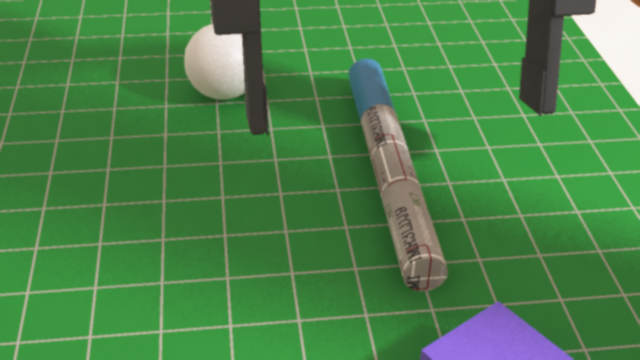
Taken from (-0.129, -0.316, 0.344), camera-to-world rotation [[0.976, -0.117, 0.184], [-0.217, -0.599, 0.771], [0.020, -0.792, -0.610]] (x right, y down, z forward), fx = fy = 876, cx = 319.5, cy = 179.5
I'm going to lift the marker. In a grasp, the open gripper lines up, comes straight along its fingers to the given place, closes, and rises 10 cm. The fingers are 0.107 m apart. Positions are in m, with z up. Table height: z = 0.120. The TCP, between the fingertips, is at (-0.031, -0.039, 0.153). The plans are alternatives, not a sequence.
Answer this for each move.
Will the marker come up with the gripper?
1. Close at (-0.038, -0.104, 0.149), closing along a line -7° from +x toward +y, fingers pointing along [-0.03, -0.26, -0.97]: No.
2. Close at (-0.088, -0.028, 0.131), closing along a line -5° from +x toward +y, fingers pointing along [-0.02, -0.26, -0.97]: No.
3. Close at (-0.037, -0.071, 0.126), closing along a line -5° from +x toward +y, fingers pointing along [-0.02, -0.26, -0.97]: Yes.
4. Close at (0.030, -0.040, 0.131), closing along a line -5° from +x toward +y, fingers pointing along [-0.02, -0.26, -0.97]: No.
